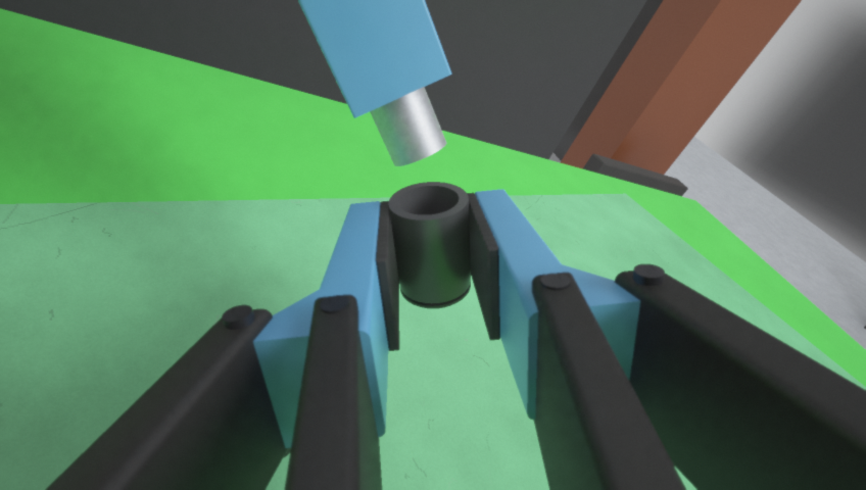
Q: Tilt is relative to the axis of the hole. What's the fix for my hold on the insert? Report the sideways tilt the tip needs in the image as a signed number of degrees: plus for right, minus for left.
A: -18°
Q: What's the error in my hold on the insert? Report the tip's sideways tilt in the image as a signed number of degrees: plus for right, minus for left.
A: 18°
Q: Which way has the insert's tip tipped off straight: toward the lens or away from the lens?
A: Toward the lens, by 11°.
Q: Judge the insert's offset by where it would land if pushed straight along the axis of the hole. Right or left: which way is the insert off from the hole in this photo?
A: It's off to the left.
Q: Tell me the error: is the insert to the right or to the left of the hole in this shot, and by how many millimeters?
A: To the left, 1 millimeter
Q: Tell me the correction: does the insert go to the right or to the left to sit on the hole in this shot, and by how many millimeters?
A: To the right, 1 millimeter
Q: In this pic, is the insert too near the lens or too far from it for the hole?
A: Too far
